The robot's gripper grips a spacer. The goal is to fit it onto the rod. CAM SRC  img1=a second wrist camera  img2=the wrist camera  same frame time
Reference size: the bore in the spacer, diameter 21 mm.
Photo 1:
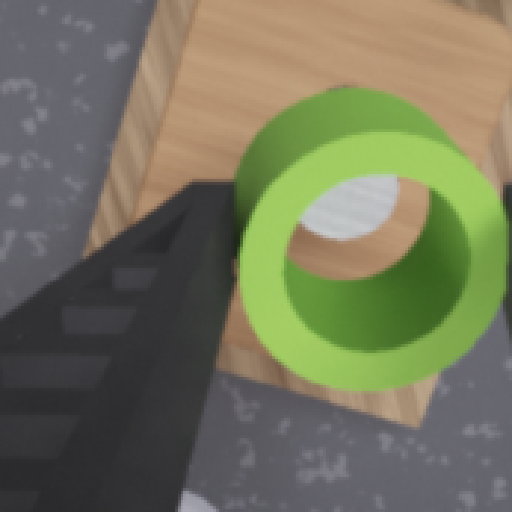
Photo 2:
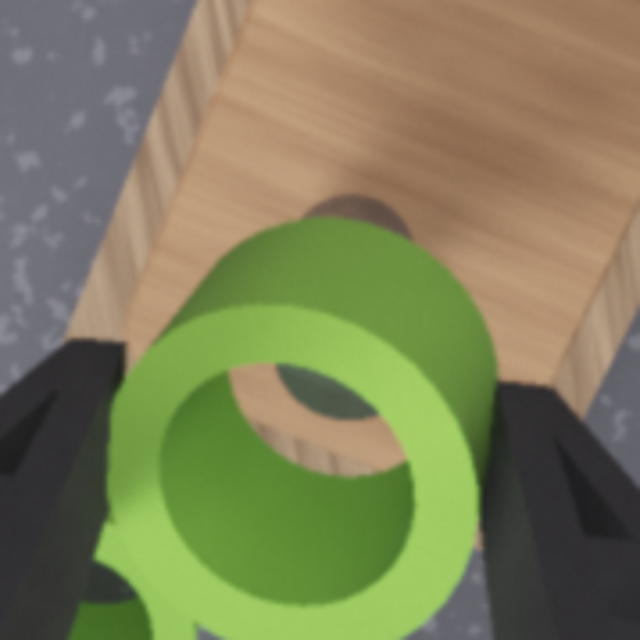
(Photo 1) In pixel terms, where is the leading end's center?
(348, 203)
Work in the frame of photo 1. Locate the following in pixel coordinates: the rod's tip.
(341, 187)
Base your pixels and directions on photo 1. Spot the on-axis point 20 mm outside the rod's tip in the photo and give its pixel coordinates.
(337, 245)
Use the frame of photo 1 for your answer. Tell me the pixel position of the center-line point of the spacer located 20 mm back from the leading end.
(377, 262)
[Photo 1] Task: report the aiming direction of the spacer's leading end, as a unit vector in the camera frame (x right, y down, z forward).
[-0.17, -0.20, 0.96]
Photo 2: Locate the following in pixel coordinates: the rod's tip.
(348, 351)
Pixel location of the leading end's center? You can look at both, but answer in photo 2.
(336, 372)
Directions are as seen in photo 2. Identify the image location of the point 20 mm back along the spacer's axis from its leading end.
(286, 482)
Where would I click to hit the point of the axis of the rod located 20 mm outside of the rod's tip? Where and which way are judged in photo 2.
(344, 455)
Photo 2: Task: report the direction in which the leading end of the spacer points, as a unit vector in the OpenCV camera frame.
[0.23, -0.20, 0.95]
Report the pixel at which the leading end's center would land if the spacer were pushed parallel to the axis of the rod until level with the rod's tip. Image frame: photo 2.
(337, 347)
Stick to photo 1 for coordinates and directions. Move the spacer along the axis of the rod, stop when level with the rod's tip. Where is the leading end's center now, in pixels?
(349, 188)
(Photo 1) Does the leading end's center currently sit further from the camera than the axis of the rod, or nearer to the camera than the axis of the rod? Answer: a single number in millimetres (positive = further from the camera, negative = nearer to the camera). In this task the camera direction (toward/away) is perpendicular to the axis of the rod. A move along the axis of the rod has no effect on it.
0
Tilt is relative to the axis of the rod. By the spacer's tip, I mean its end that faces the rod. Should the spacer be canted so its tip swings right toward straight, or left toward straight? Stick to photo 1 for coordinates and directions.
Right
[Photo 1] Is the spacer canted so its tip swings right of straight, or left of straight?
Left
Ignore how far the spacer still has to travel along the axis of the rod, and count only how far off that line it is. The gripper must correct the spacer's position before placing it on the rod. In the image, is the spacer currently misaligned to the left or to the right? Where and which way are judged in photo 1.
To the right
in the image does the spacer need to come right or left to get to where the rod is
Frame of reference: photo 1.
left
